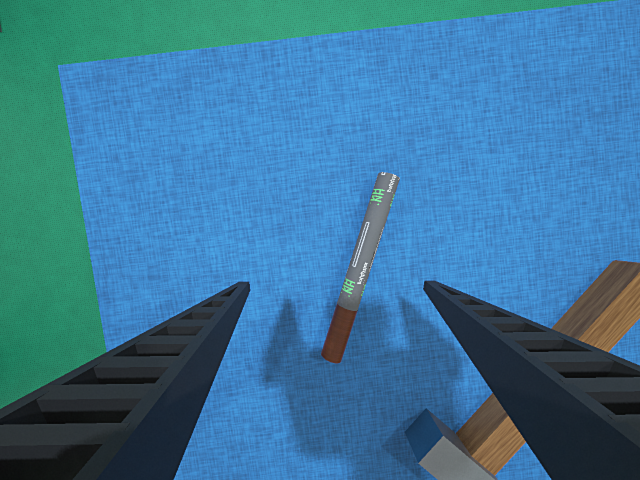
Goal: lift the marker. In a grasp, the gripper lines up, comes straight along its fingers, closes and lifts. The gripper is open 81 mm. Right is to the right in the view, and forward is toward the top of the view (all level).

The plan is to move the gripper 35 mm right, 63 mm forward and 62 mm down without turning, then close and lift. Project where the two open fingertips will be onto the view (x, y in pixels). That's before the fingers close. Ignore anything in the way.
[321, 178] and [434, 178]

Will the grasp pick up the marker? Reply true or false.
false
